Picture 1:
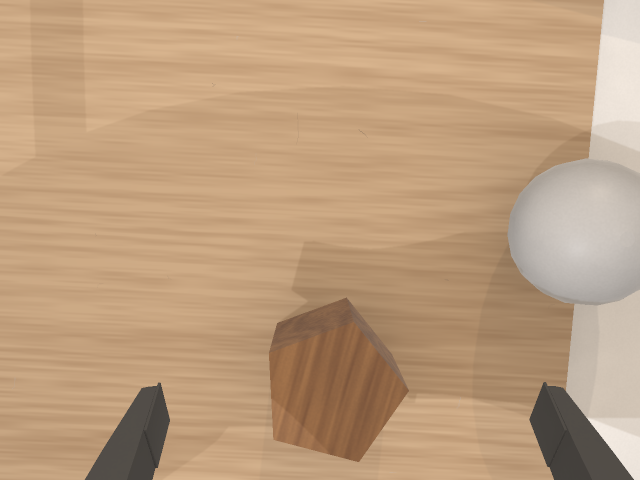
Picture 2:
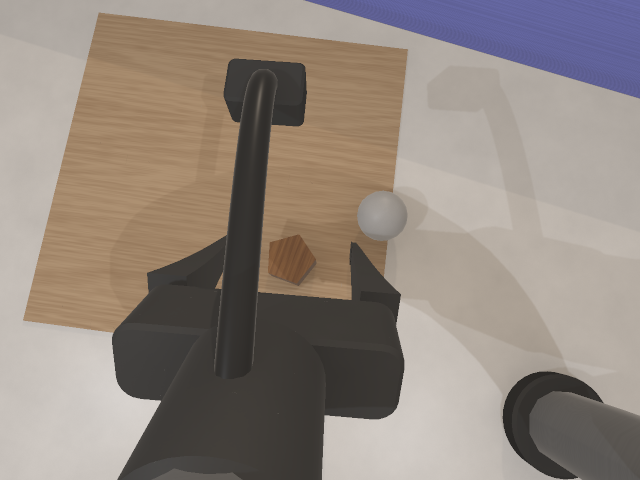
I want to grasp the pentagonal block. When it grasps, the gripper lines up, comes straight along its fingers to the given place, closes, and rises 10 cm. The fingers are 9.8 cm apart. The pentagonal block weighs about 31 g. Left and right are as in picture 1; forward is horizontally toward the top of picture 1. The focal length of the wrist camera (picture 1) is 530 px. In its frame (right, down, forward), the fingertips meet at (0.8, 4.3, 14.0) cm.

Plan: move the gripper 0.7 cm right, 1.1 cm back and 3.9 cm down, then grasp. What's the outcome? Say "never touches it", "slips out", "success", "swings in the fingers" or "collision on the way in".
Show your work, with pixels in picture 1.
Open fingertips: (217, 387) and (506, 386)
Their height above the table: 2.4 cm
Way in: clear.
The fingers overlap it by 1.9 cm from their tips.
Width at the pads: 4.3 cm
Once gripped, the pads press on it head-on.
Weight: about 31 g
Center of mass: (331, 373)
The pads can hold that.
Answer: success

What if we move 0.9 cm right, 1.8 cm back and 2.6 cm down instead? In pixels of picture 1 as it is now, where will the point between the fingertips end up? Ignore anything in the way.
(373, 422)

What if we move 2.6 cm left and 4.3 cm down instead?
(267, 352)

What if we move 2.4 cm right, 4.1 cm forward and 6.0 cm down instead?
(406, 229)

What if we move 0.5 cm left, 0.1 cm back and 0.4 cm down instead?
(331, 400)

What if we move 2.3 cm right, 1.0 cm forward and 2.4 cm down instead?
(419, 337)
